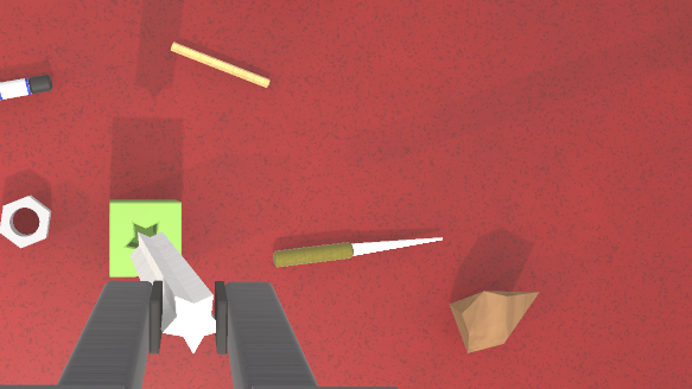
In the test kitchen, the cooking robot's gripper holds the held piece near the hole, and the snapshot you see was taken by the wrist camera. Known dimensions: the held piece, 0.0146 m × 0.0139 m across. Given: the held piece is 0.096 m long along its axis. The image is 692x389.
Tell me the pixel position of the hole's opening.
[145, 239]
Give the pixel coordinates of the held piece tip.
[149, 248]
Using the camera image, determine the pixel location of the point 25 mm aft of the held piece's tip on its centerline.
[158, 262]
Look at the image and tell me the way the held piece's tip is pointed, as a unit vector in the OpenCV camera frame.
[-0.18, -0.09, 0.98]
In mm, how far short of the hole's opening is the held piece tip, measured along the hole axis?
Can't tell exactly when looking along the axis: probably 2 to 32 mm. A look from the side would settle it.
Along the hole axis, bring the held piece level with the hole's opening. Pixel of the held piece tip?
[146, 242]
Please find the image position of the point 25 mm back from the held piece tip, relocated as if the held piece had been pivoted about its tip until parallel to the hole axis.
[154, 256]
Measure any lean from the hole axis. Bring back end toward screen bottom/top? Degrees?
Toward screen top, 4°
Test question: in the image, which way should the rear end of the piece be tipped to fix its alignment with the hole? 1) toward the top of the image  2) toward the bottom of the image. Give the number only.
1
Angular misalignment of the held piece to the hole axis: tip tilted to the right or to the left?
left
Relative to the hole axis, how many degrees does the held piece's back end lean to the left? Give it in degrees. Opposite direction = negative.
-3
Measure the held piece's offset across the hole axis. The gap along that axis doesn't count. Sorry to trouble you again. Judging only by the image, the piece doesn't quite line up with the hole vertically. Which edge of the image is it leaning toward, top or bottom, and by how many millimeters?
Bottom, 1.0 mm
